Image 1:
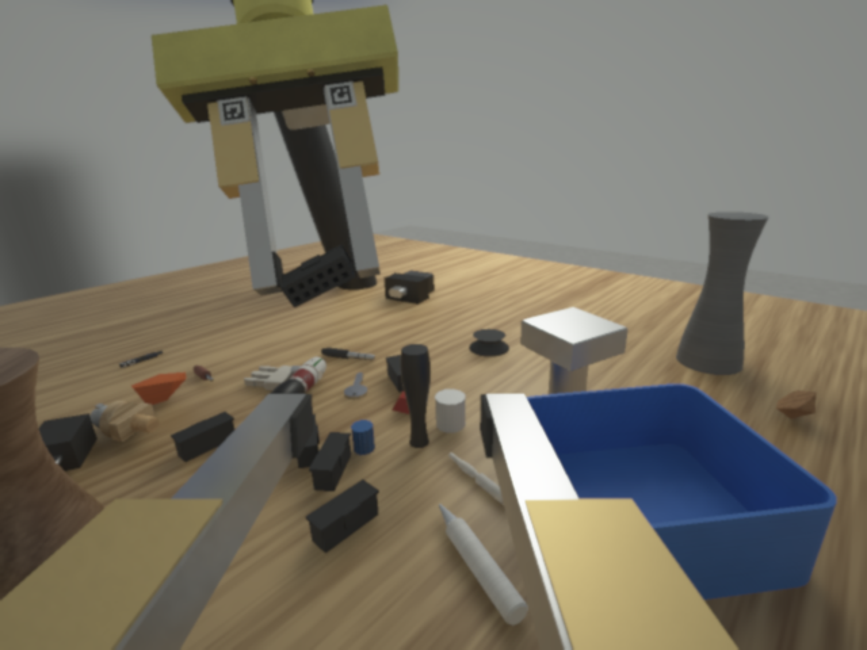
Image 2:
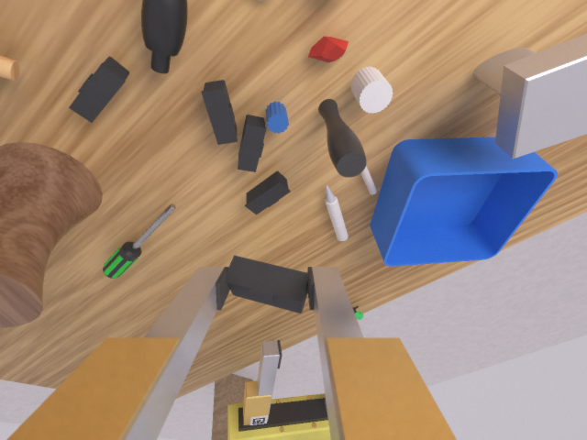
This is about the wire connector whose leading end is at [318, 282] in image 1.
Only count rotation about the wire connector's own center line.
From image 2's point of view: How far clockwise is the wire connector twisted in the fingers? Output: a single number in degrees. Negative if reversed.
17
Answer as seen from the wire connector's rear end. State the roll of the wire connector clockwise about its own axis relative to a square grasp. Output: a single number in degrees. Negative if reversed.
17
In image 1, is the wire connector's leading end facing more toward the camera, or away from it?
toward
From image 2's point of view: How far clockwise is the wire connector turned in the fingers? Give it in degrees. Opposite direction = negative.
17
